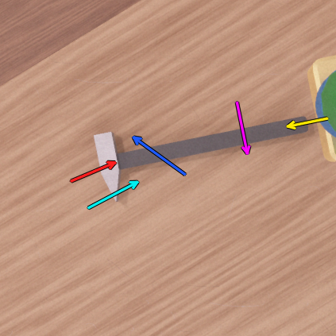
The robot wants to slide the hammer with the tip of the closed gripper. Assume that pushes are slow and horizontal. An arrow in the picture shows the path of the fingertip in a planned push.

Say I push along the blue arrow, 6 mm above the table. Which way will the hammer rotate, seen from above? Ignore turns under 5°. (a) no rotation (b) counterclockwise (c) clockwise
b
